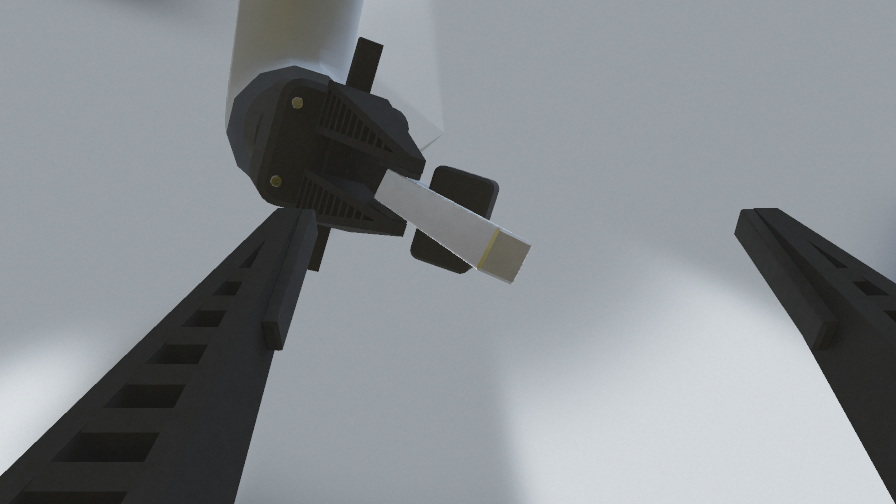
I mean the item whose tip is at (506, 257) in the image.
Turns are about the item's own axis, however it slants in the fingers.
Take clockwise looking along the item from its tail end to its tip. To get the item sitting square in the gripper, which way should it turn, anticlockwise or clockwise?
clockwise

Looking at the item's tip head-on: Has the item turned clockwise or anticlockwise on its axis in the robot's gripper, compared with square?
clockwise

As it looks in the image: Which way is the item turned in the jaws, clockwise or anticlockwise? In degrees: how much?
clockwise, 9°

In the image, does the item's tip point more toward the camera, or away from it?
toward

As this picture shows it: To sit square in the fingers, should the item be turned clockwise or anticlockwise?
anticlockwise
